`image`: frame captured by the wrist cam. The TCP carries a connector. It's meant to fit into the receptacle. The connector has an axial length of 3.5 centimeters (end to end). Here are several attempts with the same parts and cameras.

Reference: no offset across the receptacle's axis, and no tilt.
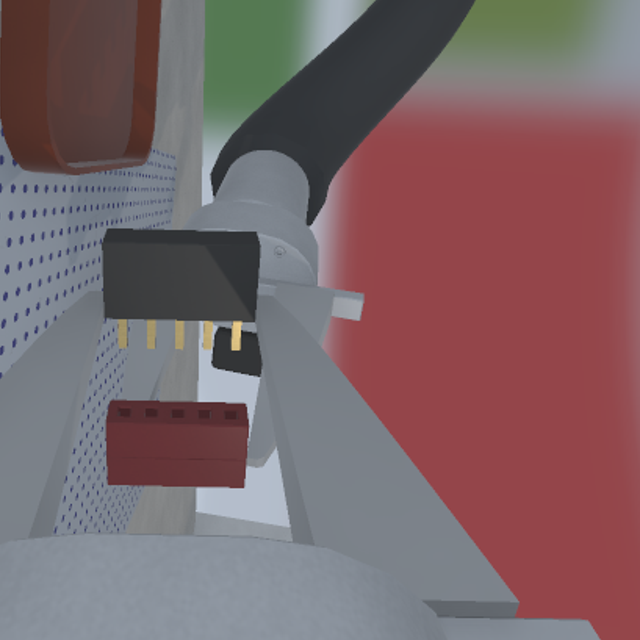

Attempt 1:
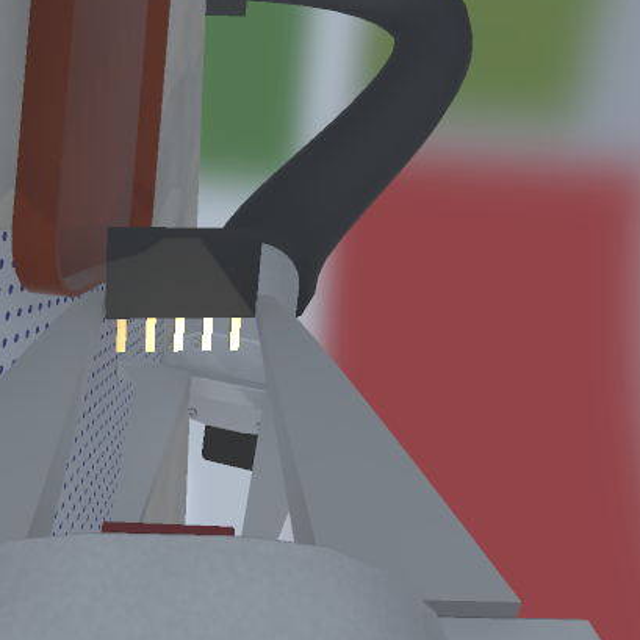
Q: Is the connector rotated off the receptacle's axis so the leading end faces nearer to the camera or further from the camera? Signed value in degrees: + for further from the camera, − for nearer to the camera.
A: -1

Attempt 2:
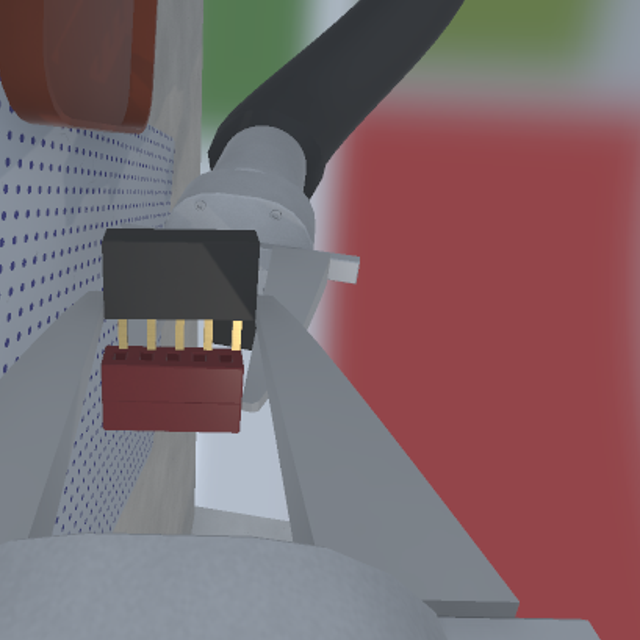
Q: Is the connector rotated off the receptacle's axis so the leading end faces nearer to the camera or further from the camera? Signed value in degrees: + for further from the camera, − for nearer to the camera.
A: -1

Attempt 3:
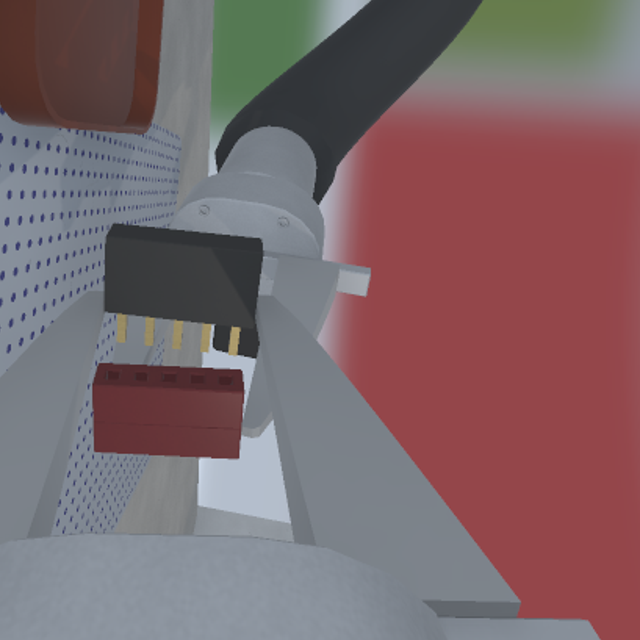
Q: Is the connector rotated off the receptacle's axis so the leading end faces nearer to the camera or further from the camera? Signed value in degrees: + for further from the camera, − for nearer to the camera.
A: 1

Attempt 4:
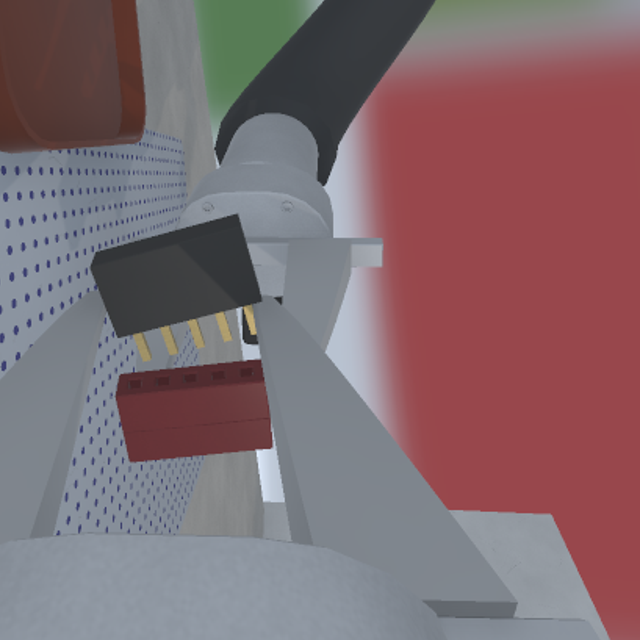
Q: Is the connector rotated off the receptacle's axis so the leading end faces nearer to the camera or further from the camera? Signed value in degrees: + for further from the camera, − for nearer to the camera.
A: -1
